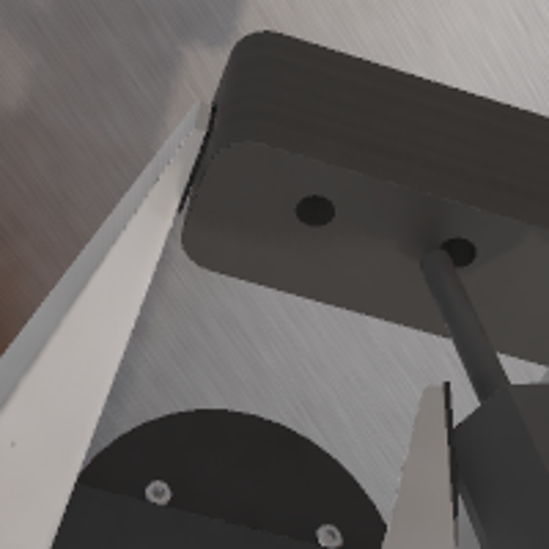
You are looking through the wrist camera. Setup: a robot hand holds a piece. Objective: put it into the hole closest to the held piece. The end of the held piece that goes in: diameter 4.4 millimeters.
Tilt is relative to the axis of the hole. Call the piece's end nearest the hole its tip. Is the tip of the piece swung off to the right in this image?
No.
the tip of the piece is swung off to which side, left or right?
left
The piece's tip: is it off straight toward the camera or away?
Toward, by 5°.
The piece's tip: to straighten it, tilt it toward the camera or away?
Away, by 5°.
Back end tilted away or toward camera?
away
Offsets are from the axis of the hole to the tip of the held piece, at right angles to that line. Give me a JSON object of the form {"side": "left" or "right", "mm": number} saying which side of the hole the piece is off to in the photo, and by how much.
{"side": "left", "mm": 3}
